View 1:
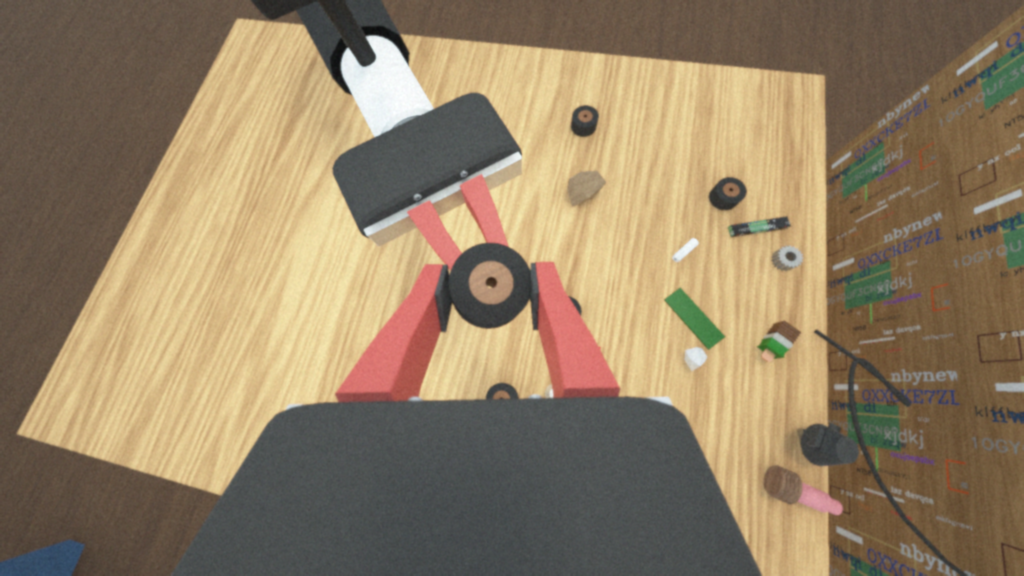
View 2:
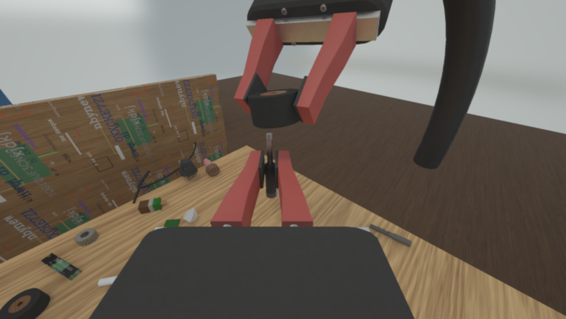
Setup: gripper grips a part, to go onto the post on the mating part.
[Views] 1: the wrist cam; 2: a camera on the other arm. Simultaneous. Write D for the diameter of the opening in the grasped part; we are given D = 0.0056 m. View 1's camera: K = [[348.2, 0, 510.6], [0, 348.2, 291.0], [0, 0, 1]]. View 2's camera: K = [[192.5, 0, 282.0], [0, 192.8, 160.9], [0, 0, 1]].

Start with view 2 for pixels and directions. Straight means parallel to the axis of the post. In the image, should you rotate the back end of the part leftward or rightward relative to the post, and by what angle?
Rightward, 7°

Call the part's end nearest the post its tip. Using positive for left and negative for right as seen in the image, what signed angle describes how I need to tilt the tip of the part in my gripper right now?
7°

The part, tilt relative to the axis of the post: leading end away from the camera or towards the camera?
towards

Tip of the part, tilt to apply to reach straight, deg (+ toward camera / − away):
-4°

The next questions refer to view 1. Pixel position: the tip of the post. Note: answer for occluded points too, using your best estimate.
x=500, y=288

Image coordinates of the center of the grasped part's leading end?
x=488, y=291

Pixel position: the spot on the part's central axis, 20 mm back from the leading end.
x=491, y=283

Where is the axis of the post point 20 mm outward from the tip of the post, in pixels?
x=498, y=280

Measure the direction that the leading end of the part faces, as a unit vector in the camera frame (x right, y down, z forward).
[-0.12, 0.20, 0.97]

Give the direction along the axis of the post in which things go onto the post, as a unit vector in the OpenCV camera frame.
[0.01, 0.20, 0.98]

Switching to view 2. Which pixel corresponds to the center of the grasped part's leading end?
x=277, y=121

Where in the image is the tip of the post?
x=269, y=133

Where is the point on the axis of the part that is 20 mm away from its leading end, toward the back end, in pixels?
x=273, y=95

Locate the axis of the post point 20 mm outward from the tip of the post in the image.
x=268, y=109

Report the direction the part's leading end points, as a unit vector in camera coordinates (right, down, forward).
[0.12, 0.89, 0.44]

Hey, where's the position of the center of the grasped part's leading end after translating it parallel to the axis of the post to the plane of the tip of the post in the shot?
x=277, y=133

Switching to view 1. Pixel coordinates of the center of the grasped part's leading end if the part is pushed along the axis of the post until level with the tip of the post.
x=490, y=295

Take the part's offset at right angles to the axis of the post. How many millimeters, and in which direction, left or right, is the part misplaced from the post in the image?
5.7 mm, left

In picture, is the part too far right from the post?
No
